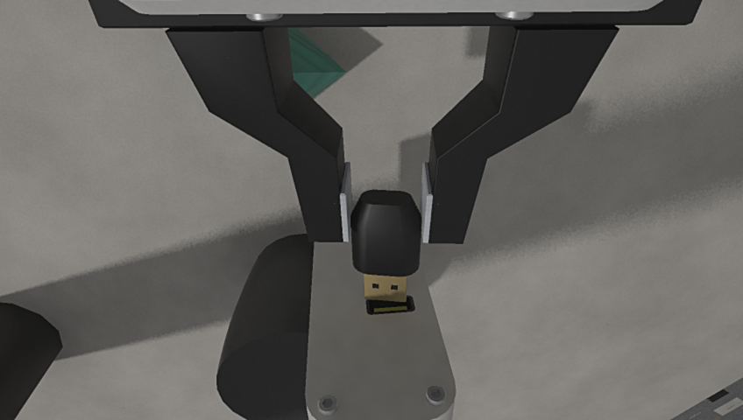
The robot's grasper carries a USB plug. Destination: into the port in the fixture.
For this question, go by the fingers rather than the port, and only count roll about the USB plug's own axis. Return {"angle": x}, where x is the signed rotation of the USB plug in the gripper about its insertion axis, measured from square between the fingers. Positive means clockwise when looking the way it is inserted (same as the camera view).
{"angle": 5}
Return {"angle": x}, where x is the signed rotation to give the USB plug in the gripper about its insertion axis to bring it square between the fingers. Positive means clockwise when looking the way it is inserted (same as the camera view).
{"angle": -5}
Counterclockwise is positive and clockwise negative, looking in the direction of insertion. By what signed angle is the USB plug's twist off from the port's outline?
-12°
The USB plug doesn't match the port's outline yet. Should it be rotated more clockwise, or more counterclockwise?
It should be rotated more counterclockwise.
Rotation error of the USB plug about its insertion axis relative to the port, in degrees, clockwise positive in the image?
+12
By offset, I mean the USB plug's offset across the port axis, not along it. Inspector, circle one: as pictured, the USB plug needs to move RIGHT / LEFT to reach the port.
Right
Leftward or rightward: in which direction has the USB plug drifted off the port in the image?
Leftward
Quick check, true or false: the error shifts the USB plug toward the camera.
False
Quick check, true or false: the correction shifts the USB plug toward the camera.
True
